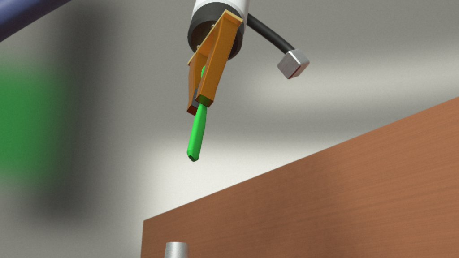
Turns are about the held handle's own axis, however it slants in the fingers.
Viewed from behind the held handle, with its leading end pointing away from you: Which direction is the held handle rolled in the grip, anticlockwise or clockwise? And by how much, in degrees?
28 degrees anticlockwise

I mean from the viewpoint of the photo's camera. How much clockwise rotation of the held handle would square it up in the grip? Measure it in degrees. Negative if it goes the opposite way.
-28
